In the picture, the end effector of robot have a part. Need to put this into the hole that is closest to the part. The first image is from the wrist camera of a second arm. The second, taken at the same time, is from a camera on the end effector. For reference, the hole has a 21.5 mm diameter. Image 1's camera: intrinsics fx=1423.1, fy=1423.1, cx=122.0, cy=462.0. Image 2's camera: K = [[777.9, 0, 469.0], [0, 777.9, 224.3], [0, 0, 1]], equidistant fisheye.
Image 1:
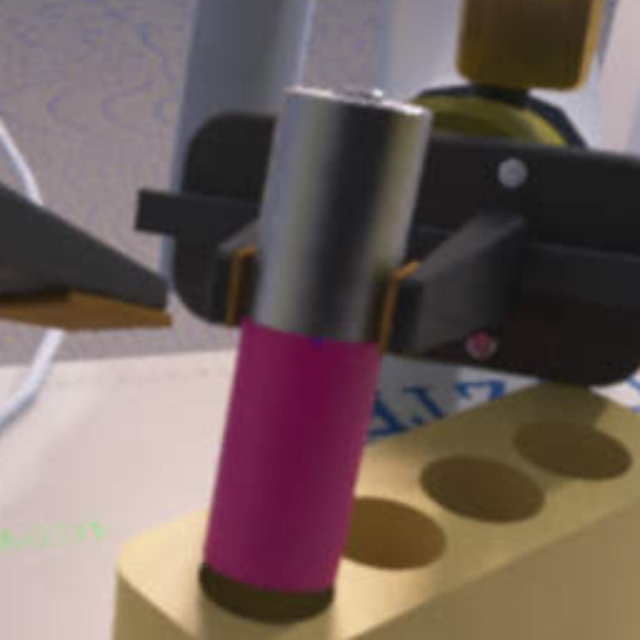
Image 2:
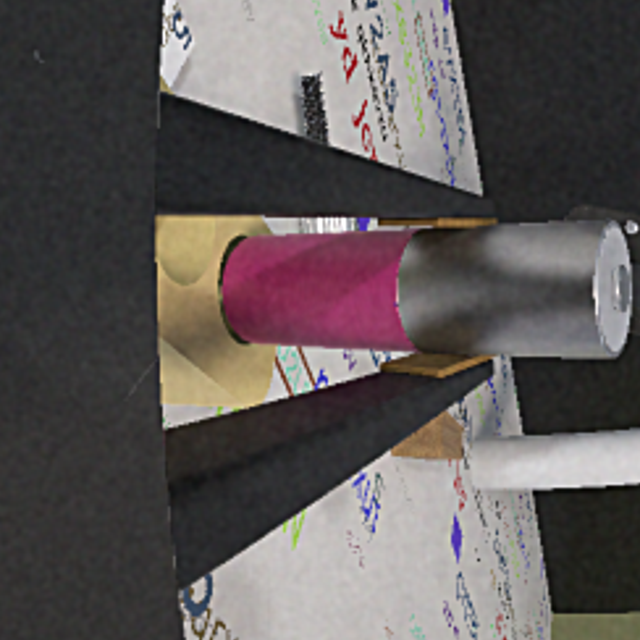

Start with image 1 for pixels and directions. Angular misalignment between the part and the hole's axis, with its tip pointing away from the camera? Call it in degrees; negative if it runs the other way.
-15

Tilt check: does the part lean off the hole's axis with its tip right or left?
Left
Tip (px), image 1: (269, 565)
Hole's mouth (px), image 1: (267, 581)
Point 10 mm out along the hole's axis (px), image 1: (274, 527)
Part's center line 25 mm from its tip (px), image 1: (298, 409)
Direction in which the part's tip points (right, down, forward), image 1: [-0.15, 0.95, 0.29]
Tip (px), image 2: (257, 289)
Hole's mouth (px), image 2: (244, 290)
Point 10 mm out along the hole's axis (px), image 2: (291, 288)
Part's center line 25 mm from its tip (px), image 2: (365, 290)
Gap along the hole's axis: 2.9 mm
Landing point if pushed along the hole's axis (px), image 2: (244, 290)
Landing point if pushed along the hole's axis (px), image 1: (267, 581)
